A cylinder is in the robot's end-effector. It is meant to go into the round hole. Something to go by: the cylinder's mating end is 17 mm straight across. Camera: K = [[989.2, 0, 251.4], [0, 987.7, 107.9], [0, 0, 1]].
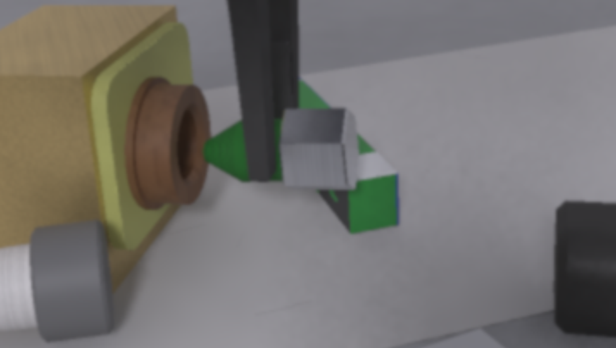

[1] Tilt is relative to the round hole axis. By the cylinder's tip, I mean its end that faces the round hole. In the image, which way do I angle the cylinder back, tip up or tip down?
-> Tip up
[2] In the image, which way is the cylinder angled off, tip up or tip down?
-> Tip down
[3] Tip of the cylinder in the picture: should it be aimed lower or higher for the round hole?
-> higher
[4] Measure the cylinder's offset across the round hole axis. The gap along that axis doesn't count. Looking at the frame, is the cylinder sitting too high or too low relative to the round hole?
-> Too low
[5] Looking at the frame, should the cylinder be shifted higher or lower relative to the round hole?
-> Higher
